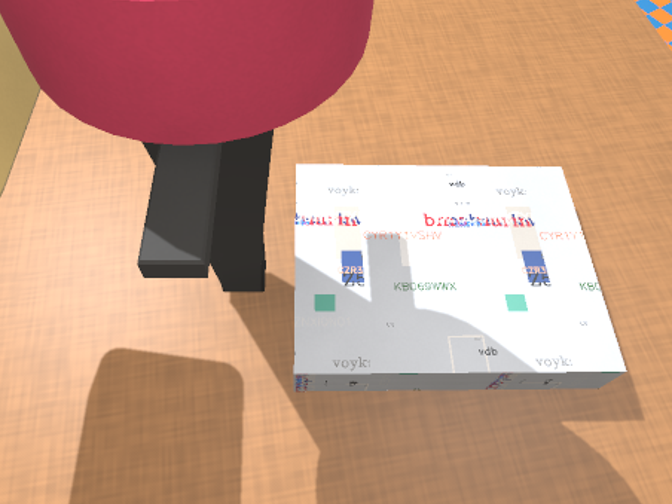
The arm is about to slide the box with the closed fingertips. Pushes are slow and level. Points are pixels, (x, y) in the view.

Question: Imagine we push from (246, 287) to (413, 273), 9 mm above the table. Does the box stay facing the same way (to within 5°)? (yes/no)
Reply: yes
